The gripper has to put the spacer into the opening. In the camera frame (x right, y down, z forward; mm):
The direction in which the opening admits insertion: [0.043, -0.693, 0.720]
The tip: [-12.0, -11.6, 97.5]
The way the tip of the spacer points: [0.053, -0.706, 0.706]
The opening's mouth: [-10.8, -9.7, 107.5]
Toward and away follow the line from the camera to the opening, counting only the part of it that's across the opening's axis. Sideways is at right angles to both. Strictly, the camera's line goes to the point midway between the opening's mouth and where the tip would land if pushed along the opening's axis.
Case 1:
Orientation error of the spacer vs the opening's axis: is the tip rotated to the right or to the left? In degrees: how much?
0°
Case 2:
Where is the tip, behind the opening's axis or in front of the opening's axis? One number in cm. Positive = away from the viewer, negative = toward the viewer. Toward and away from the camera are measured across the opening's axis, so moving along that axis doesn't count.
-0.78
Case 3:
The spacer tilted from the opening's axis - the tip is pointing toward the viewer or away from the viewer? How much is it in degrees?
Toward, 1°
